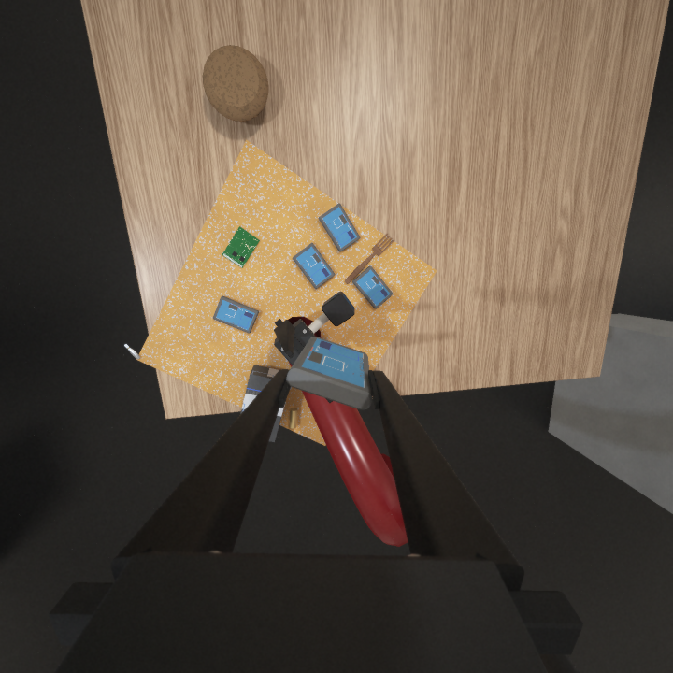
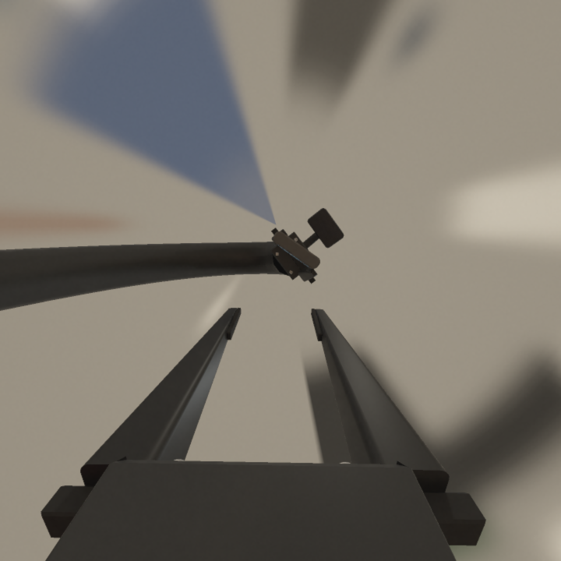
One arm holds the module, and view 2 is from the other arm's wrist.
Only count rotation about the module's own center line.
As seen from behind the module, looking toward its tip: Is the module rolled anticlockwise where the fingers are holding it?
no
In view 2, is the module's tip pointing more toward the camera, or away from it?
toward
